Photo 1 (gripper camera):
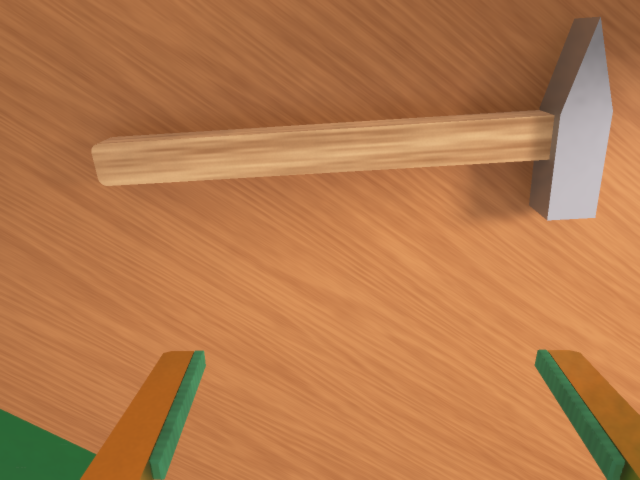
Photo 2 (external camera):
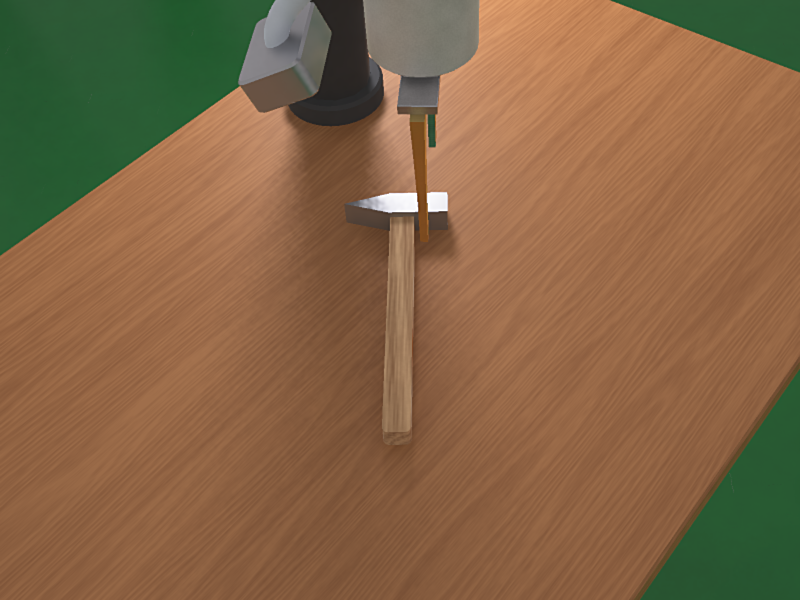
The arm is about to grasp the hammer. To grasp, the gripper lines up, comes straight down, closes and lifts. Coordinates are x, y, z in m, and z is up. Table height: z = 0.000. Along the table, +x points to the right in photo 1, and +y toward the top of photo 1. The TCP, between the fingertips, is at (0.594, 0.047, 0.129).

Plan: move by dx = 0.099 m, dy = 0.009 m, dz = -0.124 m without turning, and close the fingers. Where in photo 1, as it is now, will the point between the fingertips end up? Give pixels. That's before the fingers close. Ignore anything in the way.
(561, 179)

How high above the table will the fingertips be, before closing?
0.006 m

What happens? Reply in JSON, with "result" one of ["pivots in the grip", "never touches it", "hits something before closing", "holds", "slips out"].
{"result": "holds"}

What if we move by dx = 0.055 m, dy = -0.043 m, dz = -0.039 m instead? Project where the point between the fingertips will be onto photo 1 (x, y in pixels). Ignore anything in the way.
(514, 392)

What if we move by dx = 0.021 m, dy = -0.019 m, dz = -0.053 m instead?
(414, 309)
